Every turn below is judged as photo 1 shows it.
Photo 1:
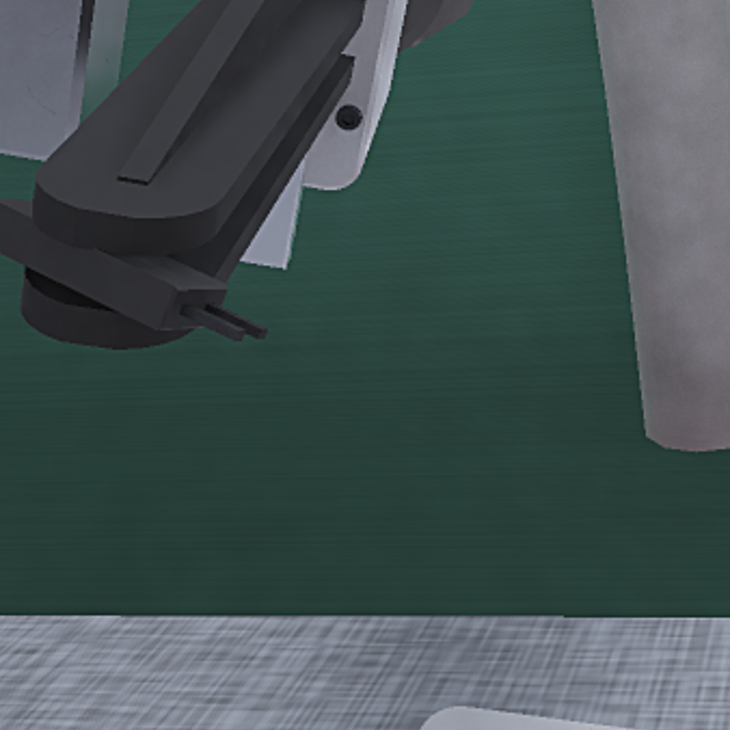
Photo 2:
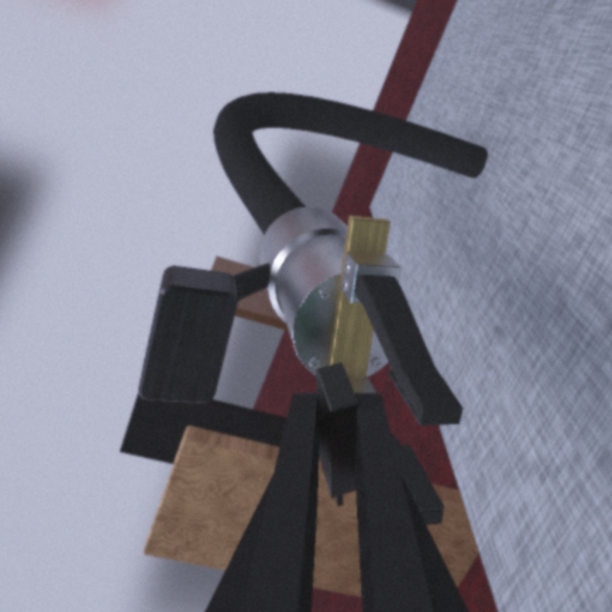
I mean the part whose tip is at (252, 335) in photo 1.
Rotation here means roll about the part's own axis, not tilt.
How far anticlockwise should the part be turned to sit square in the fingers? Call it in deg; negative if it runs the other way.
18
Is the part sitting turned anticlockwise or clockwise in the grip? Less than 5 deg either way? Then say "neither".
Clockwise
